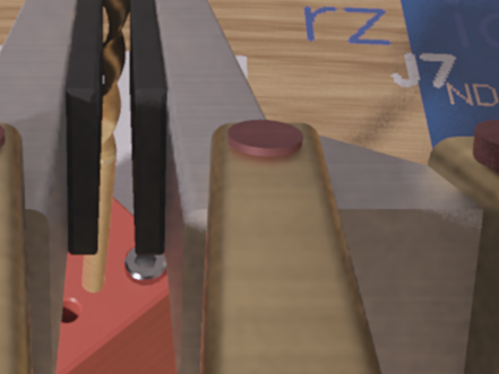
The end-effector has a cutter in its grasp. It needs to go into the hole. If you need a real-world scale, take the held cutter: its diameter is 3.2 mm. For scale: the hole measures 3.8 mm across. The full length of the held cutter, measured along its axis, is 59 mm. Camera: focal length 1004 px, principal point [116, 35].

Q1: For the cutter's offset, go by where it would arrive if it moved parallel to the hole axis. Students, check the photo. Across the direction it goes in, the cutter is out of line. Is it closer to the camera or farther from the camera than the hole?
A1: Closer
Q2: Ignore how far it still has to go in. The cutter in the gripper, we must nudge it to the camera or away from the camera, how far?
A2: Away from the camera, 1.9 mm.
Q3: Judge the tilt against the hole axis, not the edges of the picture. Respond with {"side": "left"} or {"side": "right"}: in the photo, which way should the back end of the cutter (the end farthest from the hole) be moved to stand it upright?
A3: {"side": "left"}
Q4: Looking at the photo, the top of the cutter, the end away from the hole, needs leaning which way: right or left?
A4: left
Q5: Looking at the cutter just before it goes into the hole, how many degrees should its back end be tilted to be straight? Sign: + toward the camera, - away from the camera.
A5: +4°
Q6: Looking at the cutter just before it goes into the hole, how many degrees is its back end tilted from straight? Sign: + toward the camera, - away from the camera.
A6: -4°
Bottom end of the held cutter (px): [93, 284]
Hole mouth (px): [67, 310]
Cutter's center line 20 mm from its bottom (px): [101, 188]
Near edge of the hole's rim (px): [67, 322]
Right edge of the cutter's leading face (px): [104, 284]
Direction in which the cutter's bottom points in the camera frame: [-0.07, 0.77, 0.63]
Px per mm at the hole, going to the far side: 6.0
